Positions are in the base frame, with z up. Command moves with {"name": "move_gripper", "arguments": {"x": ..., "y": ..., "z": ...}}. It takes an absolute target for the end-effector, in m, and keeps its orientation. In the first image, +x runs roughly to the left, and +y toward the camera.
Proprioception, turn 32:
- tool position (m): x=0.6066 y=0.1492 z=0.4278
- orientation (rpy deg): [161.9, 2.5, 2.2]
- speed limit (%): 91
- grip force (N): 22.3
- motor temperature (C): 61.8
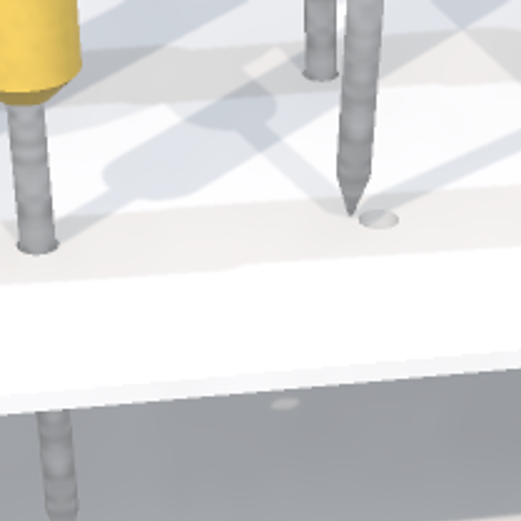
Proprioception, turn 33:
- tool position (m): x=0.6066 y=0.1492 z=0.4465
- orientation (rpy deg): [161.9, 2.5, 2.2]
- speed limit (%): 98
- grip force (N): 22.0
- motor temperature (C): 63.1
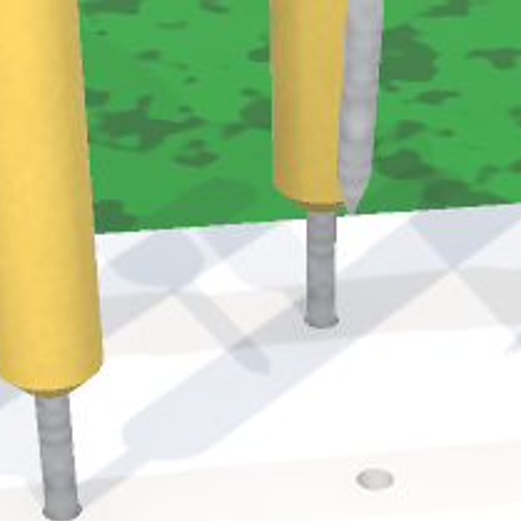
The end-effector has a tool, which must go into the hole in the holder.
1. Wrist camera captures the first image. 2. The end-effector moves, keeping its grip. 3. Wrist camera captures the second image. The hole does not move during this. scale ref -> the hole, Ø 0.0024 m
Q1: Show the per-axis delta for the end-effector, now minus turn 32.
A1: x=0.0000 y=0.0000 z=0.0187
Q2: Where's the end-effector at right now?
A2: x=0.6066 y=0.1492 z=0.4465
